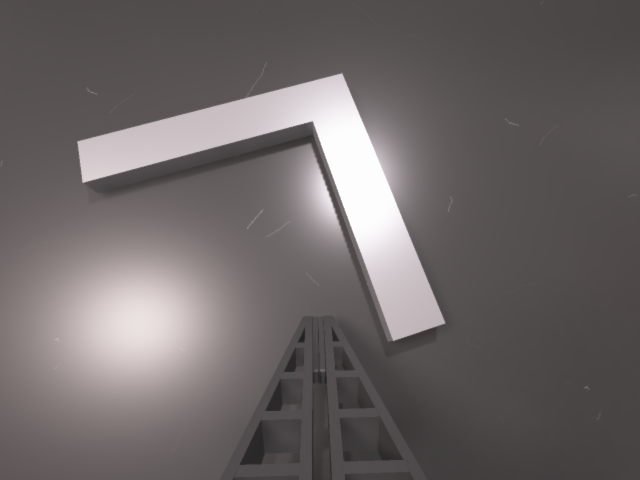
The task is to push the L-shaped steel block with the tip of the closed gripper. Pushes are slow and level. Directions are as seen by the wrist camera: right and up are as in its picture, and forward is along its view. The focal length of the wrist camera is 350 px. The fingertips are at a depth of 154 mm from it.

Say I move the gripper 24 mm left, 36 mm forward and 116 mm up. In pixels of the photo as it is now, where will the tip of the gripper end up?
(274, 92)

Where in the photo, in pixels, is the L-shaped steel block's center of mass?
(286, 168)

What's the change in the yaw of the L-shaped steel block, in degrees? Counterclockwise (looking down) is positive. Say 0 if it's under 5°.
0

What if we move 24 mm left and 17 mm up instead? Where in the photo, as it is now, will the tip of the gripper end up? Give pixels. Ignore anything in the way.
(263, 283)
